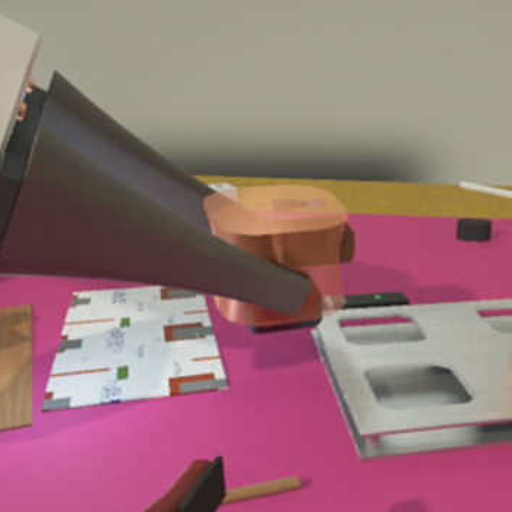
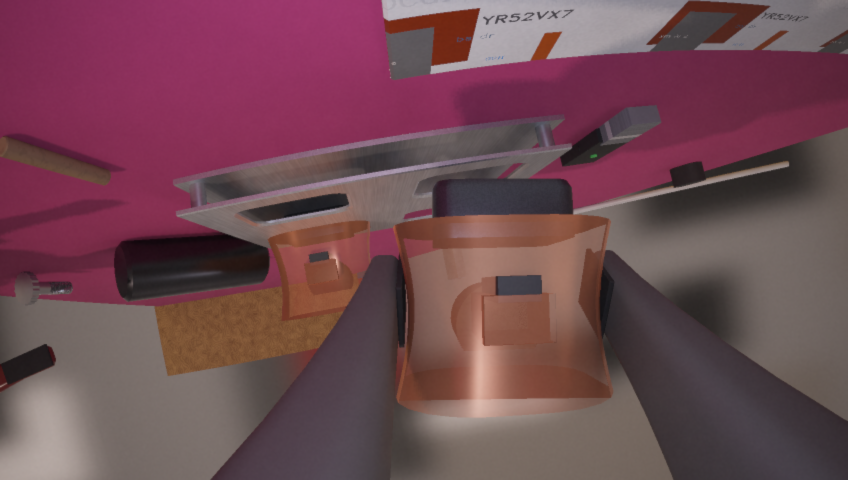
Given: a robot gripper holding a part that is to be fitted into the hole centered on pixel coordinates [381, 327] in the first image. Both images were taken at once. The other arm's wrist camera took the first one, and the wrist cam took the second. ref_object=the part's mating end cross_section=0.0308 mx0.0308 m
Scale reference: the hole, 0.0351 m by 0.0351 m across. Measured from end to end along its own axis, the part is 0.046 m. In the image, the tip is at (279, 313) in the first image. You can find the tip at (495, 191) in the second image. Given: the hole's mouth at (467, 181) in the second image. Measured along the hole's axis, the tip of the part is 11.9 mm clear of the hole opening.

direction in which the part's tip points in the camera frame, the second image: [-0.02, -1.00, 0.09]
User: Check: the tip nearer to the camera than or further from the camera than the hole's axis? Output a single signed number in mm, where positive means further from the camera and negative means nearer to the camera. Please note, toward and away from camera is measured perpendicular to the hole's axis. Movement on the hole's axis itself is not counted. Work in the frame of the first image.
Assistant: -12
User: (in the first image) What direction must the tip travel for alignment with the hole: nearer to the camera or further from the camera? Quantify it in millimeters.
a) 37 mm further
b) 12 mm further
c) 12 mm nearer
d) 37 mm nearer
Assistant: b
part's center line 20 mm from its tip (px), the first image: (278, 270)
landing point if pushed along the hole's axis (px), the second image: (485, 144)
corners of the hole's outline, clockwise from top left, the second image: (422, 178), (531, 161), (502, 184), (412, 199)
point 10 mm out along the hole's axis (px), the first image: (381, 307)
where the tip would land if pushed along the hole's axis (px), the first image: (281, 339)
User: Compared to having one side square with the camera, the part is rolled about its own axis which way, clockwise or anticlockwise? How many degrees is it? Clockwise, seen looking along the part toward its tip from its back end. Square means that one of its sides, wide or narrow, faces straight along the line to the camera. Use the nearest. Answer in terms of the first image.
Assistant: 12° anticlockwise
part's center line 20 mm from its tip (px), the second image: (498, 275)
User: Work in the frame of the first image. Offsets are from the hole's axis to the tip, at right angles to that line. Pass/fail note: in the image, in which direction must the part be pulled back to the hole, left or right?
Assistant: Right
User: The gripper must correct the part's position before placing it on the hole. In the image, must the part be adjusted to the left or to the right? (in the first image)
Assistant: To the right
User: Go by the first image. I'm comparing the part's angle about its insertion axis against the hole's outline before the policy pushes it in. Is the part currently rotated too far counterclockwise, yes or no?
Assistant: Yes.
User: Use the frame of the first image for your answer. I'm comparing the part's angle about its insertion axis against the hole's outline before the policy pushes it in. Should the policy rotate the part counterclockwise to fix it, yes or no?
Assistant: No.
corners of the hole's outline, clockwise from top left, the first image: (336, 317), (407, 312), (429, 339), (351, 345)
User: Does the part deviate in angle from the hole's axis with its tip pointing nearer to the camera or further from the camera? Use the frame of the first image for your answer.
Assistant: further
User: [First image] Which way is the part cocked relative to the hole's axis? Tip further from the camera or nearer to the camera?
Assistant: further
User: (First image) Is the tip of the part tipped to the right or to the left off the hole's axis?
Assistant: left
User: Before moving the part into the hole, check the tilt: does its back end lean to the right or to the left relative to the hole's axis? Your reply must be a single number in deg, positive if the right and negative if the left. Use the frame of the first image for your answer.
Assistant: 2
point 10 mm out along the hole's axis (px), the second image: (473, 210)
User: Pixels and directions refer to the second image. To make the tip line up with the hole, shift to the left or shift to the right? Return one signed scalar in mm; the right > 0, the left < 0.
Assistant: -7
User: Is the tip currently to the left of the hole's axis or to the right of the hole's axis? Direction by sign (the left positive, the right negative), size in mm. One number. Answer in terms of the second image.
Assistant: -7
